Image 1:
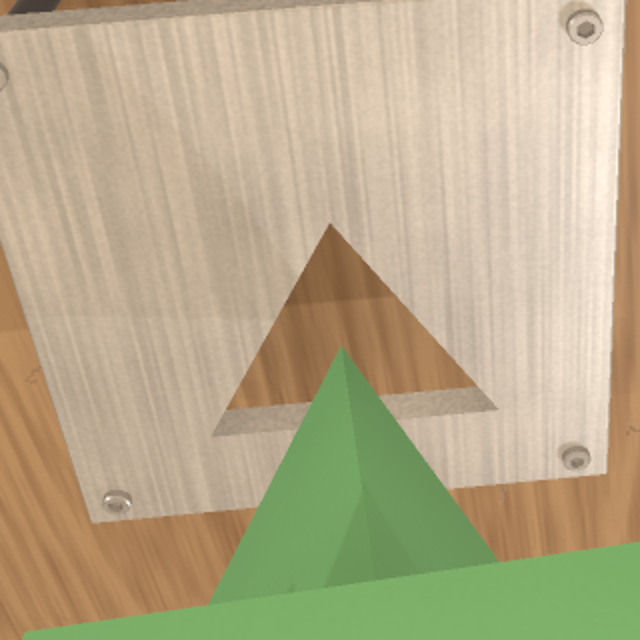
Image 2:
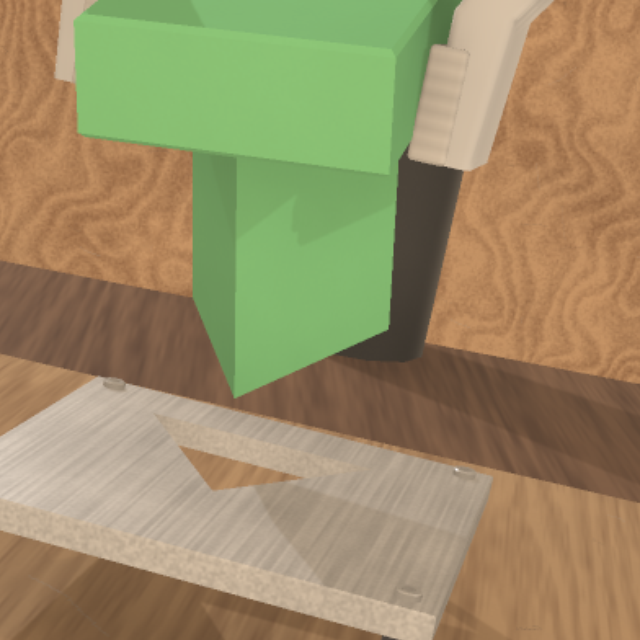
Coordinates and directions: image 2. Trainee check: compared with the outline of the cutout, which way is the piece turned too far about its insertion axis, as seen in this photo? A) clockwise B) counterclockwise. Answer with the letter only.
A
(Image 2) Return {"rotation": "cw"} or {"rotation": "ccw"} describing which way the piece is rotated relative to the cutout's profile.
{"rotation": "cw"}
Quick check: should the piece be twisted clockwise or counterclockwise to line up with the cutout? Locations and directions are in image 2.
counterclockwise
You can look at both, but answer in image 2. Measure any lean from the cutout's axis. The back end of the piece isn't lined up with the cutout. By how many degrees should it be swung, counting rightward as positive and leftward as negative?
+9.1°
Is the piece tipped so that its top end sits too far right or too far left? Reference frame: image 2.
left
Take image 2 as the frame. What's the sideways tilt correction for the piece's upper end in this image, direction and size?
Right, 9.1°
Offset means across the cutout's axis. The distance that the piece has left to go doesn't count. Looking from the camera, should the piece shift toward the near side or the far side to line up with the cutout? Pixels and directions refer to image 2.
Near side
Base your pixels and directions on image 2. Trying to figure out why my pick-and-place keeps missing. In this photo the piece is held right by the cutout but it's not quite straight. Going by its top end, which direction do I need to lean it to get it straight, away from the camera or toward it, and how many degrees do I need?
Away from the camera, 16.7°
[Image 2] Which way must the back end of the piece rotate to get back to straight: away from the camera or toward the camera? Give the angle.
Away from the camera, 16.7°
